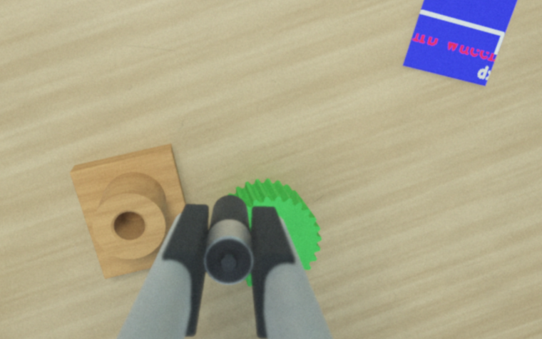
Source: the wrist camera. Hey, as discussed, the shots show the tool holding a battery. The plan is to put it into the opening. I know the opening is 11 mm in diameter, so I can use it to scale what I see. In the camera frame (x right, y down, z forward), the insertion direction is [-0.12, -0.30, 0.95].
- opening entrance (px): (129, 227)
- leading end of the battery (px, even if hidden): (230, 211)
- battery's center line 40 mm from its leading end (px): (228, 255)
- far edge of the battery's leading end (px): (229, 228)
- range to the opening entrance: 17.3 cm
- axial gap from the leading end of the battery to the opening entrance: 27 mm
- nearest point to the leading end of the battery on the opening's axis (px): (121, 264)
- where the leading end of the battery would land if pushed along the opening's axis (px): (221, 182)

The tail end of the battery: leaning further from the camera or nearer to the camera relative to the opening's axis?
nearer

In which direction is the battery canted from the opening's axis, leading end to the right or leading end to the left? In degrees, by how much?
right, 7.1°

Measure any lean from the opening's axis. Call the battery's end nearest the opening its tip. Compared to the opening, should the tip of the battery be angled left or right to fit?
Left.

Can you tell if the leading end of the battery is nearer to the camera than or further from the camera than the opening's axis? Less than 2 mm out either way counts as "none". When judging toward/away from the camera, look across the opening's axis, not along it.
nearer

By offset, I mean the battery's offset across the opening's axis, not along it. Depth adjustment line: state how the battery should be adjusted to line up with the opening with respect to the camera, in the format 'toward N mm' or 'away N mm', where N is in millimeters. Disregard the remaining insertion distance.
away 16 mm
